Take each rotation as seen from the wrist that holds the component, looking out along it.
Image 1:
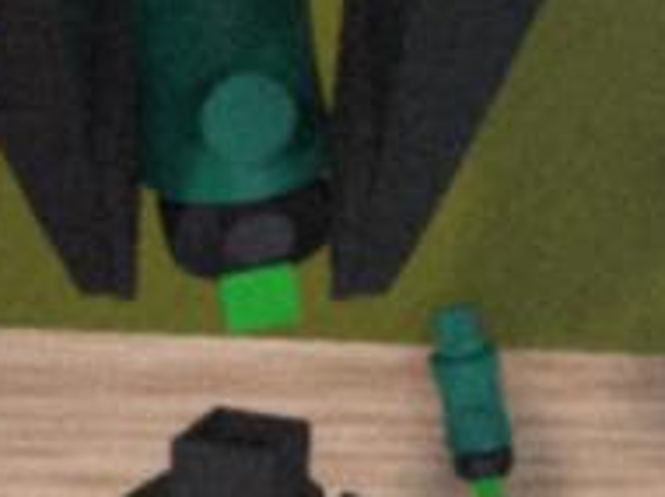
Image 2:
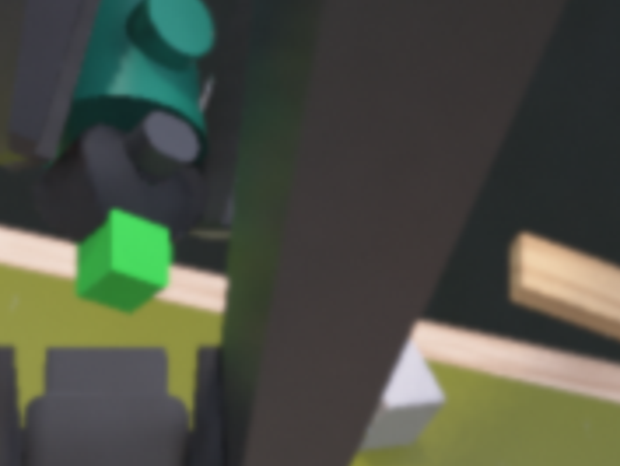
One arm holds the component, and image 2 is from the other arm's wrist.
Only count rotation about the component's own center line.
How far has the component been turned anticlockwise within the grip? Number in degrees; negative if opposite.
+10
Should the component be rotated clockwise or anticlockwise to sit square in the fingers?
clockwise
